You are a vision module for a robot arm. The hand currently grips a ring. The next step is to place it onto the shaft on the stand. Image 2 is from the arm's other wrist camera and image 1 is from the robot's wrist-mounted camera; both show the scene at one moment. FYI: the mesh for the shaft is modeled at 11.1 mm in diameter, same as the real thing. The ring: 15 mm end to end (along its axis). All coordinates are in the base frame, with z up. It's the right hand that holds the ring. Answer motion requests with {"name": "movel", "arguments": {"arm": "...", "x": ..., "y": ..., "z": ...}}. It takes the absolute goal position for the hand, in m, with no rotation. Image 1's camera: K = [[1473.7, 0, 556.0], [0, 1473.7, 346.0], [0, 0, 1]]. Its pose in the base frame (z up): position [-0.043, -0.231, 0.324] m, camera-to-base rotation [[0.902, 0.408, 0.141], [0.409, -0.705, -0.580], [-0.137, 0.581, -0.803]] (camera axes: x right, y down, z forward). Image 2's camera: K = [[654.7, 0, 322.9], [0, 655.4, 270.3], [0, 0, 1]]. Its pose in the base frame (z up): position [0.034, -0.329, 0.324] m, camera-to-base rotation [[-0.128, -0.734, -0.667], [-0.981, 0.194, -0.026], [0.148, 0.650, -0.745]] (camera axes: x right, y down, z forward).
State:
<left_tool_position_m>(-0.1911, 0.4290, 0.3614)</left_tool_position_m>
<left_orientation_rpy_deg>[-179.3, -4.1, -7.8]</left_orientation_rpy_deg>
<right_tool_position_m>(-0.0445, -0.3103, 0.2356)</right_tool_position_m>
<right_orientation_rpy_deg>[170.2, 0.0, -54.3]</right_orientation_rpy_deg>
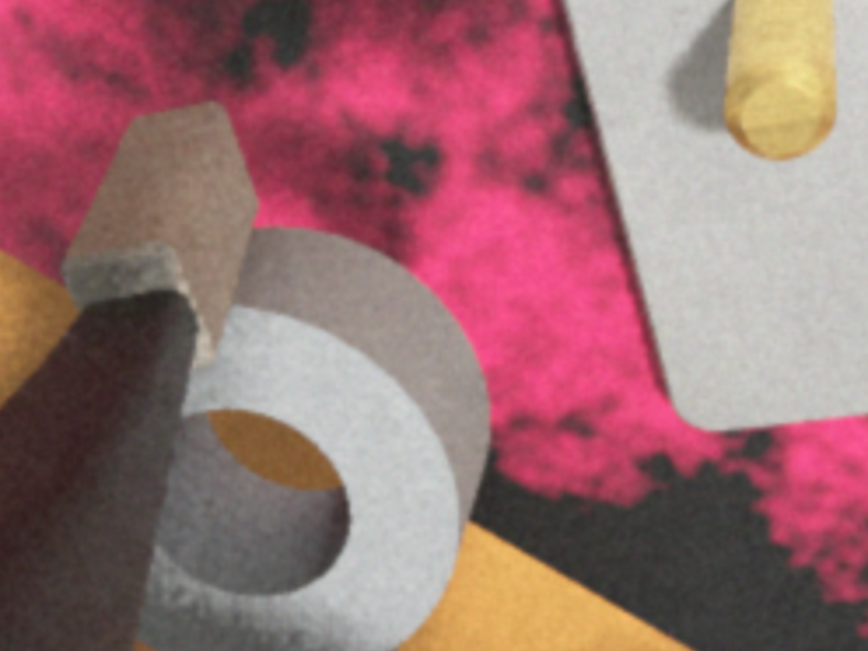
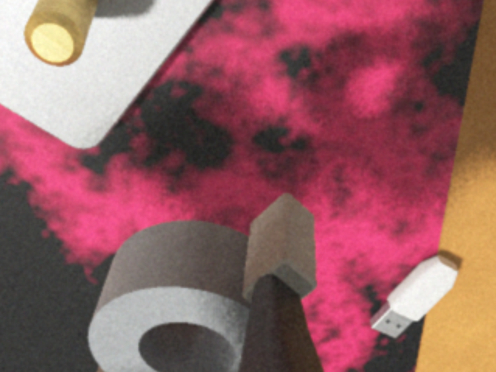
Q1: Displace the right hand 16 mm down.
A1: {"name": "movel", "arguments": {"arm": "right", "x": -0.0445, "y": -0.3103, "z": 0.2196}}
